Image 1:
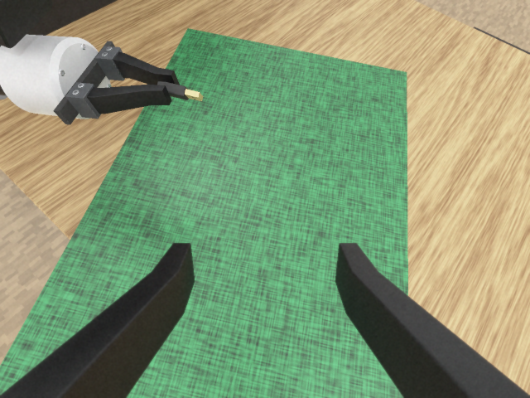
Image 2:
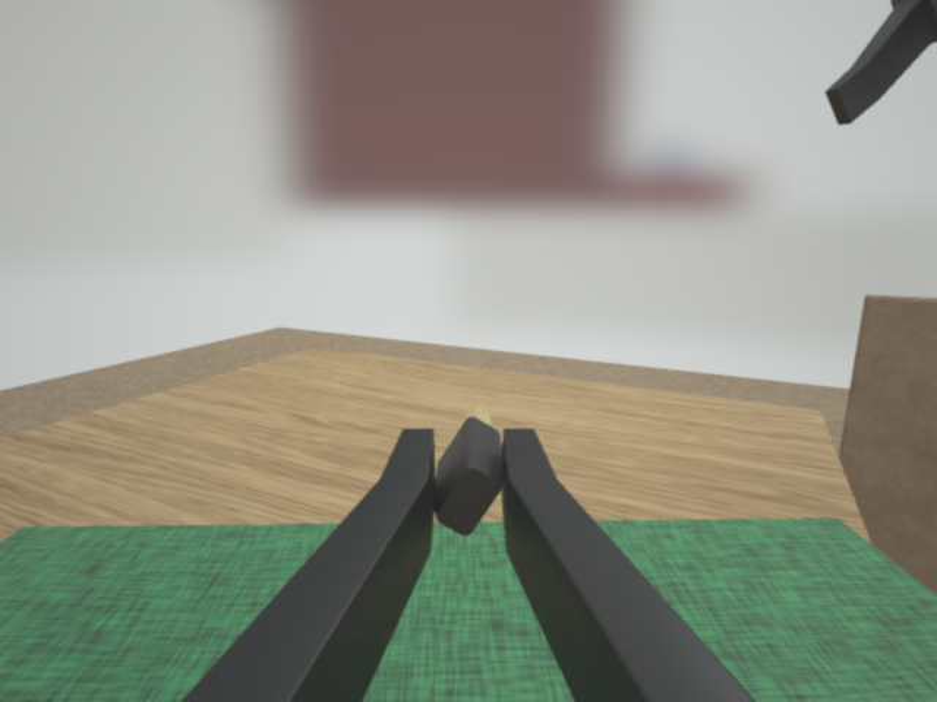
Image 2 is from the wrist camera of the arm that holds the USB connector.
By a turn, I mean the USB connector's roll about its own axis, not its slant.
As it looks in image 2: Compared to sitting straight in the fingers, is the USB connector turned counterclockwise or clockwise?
Clockwise
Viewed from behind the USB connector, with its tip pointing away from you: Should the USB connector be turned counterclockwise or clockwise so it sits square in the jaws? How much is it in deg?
Counterclockwise, 32 deg
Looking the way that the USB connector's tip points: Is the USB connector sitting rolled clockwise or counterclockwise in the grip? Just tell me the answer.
Clockwise
